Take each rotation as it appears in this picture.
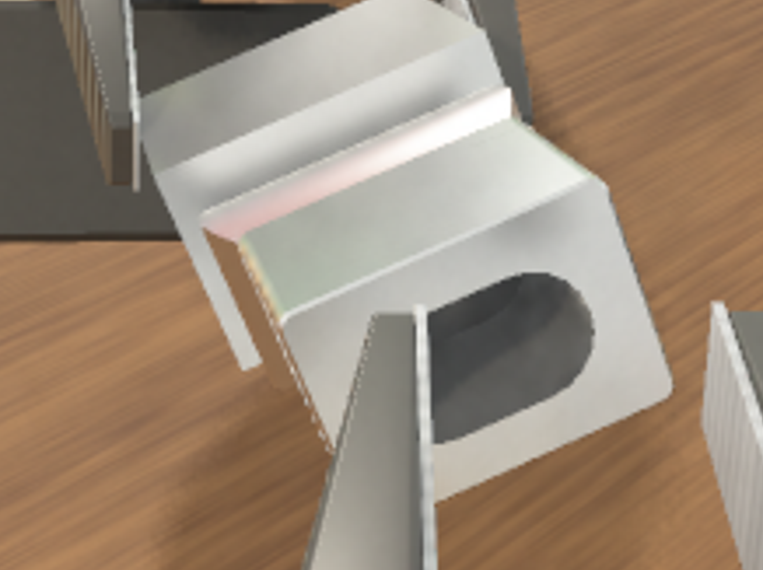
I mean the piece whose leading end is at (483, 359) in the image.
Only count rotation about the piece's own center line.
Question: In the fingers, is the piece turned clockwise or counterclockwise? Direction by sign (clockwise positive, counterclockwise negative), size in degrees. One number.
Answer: -24
